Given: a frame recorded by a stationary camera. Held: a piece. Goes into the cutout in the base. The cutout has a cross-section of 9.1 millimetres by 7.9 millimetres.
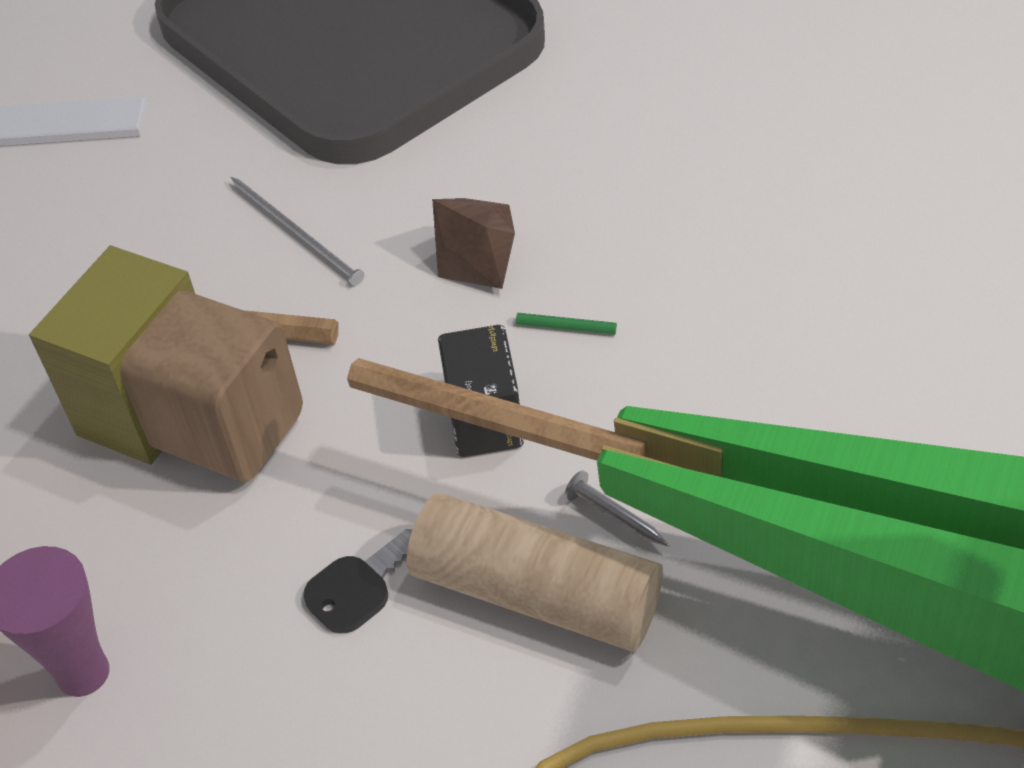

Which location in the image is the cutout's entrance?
(269, 362)
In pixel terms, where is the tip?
(354, 372)
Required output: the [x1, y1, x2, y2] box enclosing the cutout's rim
[260, 348, 277, 376]
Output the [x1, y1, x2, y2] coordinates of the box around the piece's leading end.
[347, 358, 361, 386]
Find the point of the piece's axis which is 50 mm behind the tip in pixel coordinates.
(515, 419)
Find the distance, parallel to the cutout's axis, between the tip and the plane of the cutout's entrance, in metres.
0.0293 m
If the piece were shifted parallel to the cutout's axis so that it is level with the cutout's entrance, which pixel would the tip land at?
(267, 342)
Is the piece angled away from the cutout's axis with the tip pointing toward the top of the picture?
no
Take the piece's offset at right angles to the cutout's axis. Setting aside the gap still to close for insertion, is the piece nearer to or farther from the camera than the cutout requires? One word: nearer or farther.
nearer
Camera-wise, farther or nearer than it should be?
Nearer
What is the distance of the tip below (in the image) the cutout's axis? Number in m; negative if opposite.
-0.0054
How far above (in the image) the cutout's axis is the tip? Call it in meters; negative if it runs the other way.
+0.0054
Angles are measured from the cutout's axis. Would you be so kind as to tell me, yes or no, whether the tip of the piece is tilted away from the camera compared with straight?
No
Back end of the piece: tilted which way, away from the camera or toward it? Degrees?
Away from the camera, 2°
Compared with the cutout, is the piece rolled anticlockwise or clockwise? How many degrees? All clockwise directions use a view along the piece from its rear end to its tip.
anticlockwise, 6 degrees
